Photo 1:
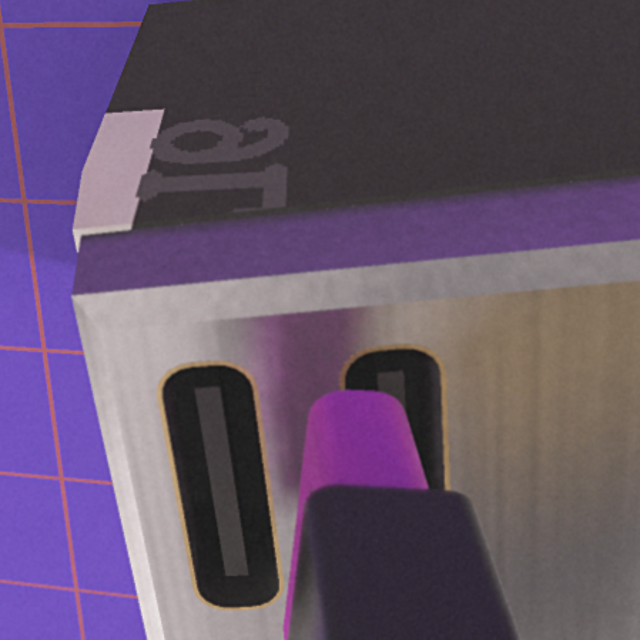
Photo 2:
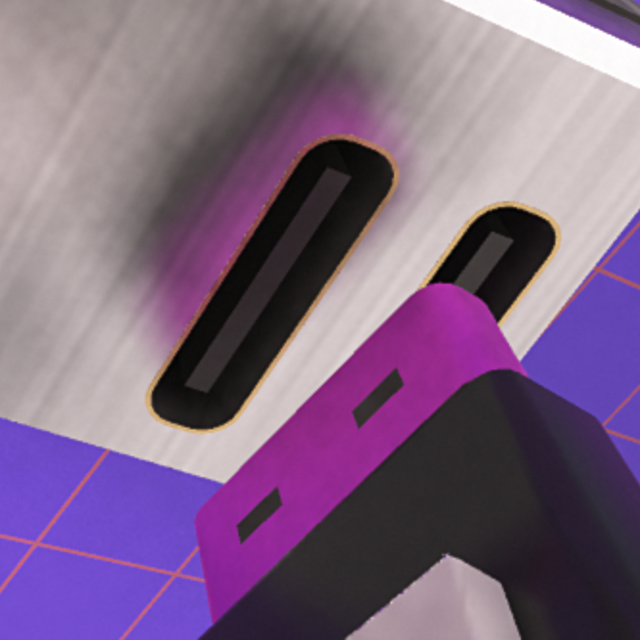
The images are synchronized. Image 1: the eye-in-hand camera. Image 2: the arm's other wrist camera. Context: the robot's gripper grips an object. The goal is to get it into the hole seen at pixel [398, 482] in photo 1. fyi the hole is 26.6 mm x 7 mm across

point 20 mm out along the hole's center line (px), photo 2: (349, 550)
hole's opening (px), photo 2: (267, 292)
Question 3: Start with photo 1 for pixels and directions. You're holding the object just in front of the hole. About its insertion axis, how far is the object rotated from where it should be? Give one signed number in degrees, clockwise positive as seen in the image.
+10°
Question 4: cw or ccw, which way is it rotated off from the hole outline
cw
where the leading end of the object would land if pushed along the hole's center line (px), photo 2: (309, 347)
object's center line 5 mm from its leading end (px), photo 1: (351, 589)
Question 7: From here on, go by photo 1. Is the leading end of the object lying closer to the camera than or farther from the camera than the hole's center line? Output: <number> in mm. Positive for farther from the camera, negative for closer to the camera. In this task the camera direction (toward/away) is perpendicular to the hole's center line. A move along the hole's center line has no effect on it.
-4
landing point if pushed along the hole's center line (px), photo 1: (326, 457)
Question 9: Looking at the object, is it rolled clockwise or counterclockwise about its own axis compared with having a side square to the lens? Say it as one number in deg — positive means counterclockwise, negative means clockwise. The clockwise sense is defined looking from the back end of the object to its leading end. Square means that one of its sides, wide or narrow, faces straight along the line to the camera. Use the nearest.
-14
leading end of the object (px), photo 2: (335, 422)
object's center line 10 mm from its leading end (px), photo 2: (383, 559)
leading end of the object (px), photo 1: (339, 528)
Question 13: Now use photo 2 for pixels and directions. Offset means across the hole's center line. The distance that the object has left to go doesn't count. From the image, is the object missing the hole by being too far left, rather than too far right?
No
